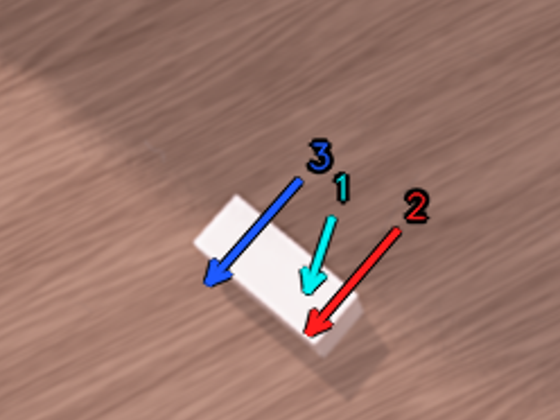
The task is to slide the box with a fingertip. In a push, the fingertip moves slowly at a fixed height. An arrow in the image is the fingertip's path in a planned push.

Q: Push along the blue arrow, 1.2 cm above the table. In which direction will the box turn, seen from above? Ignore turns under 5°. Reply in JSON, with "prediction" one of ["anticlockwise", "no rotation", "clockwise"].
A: {"prediction": "anticlockwise"}
